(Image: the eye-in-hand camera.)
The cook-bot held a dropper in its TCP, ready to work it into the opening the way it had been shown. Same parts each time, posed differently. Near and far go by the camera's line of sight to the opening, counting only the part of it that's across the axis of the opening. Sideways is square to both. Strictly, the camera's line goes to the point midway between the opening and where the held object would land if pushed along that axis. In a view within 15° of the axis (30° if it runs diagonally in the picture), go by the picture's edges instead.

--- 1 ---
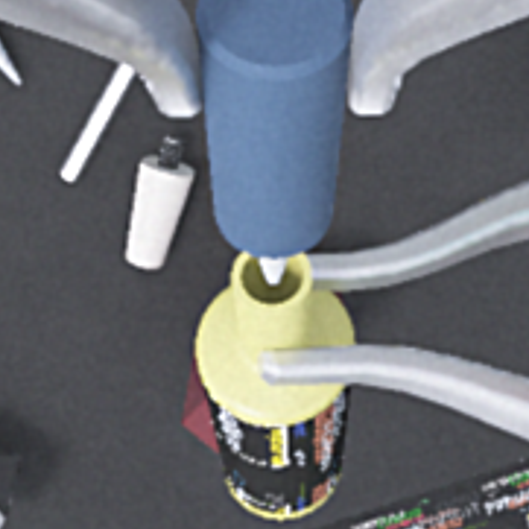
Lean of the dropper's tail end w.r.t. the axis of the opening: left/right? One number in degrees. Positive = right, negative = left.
+1
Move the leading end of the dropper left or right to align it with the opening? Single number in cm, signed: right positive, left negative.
-0.02
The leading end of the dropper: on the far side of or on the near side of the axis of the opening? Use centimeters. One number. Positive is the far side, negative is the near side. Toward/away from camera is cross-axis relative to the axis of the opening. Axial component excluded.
-0.14
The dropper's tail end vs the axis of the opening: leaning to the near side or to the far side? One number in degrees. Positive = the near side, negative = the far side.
+1
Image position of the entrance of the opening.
(272, 275)

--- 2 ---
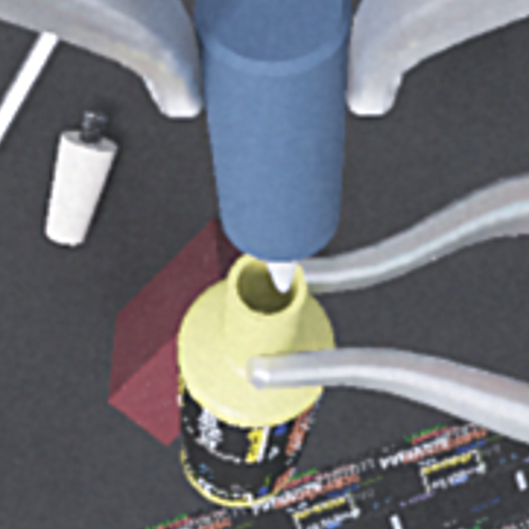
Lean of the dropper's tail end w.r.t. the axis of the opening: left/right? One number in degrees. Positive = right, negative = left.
-6
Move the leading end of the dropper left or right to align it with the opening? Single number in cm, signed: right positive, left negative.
-0.26
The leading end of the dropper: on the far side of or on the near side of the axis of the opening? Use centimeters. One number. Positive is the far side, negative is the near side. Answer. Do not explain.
-0.17
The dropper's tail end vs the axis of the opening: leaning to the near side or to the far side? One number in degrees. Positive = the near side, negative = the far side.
-1
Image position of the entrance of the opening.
(267, 285)

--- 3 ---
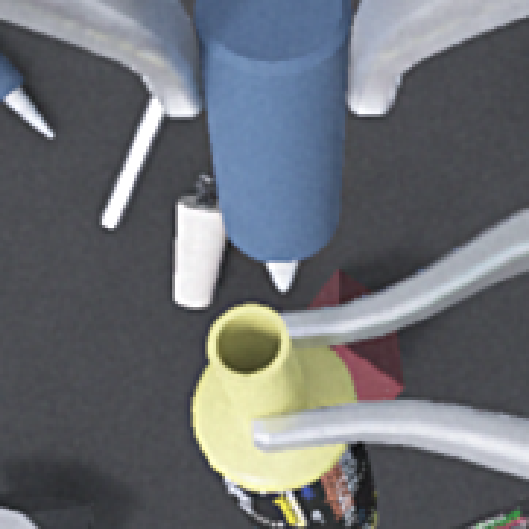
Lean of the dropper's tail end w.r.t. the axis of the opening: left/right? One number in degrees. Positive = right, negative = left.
+6
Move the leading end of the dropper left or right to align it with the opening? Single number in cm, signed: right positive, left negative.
-0.82
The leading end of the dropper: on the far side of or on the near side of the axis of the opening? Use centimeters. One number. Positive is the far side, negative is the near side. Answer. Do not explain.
+0.71
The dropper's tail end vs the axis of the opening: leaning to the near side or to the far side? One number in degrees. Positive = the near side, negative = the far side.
+2
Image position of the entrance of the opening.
(248, 343)

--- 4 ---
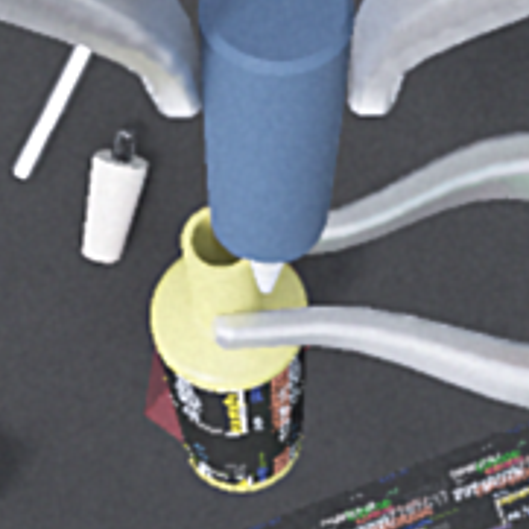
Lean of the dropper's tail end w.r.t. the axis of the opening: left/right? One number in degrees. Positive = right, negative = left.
+2
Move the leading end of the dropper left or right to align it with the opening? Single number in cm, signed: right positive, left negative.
-0.65
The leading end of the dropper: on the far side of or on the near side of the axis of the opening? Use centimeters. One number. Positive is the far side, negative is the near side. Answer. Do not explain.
-1.04
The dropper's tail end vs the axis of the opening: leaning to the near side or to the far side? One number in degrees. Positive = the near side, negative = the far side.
0
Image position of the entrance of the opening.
(221, 239)

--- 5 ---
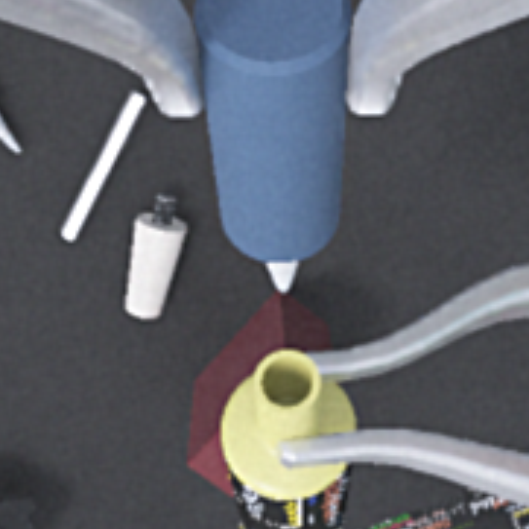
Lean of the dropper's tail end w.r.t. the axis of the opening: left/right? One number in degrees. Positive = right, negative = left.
0
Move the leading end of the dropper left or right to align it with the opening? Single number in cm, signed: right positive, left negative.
0.00
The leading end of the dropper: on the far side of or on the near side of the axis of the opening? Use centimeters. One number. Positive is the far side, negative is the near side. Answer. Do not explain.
0.00
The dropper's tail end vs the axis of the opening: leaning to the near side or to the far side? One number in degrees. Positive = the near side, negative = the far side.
0
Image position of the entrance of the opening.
(287, 381)

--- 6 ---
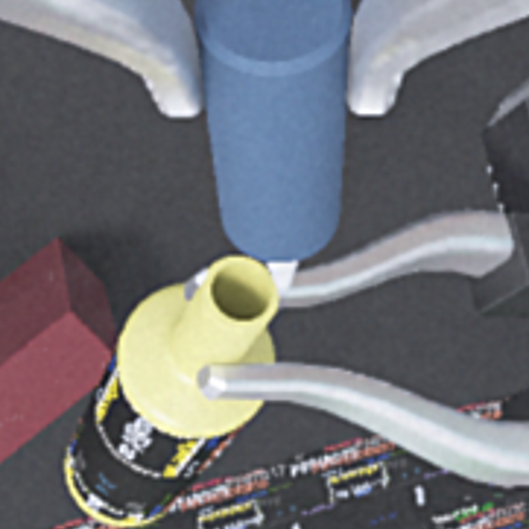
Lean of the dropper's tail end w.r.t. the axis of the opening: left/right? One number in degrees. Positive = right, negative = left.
-18
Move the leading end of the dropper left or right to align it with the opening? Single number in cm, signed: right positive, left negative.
-0.51
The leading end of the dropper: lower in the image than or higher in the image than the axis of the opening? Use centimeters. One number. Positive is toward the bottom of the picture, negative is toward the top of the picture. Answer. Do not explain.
+0.11
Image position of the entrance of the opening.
(241, 292)

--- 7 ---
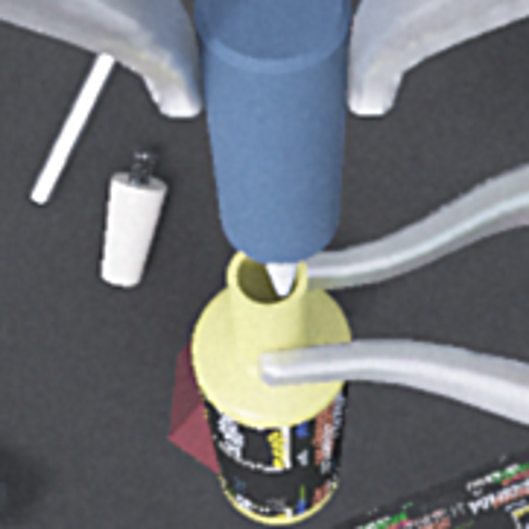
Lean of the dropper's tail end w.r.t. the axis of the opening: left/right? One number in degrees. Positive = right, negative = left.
0
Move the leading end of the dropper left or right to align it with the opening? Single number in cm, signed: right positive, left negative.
-0.24
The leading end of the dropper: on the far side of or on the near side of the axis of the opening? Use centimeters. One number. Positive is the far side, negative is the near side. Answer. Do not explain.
-0.33
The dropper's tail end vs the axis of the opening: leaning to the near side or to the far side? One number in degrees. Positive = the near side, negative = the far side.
0
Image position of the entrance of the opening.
(267, 275)

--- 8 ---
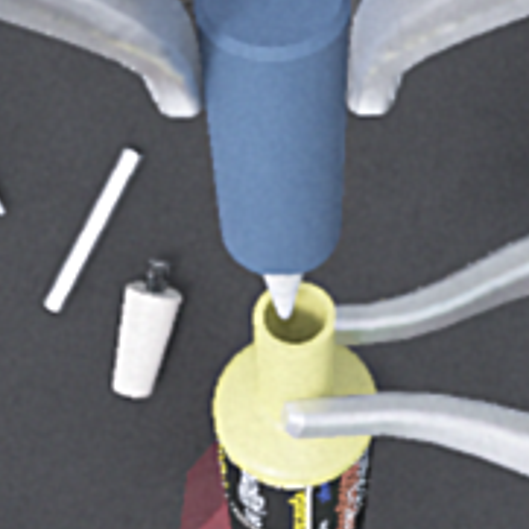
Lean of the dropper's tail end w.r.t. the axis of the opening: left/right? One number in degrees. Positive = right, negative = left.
0
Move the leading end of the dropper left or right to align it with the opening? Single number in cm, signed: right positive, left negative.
+0.16
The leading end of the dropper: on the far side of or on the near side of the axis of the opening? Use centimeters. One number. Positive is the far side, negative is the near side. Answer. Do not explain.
-0.04
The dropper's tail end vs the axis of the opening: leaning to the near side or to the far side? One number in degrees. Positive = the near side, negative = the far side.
+4
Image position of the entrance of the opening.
(295, 316)
